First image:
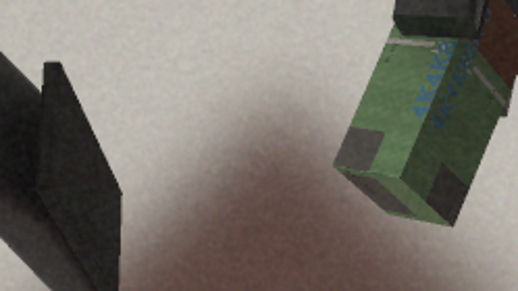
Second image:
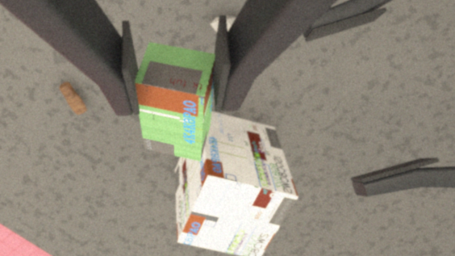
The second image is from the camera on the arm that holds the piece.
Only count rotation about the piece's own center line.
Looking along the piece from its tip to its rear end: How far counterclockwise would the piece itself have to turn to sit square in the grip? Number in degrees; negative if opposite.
-17
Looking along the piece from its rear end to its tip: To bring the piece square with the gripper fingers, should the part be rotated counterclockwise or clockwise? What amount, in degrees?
17° counterclockwise
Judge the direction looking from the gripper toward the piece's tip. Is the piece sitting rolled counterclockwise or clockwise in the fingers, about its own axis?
Clockwise
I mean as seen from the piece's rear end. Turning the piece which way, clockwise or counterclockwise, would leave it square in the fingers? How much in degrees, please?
17° counterclockwise
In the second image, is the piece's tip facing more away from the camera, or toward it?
Away
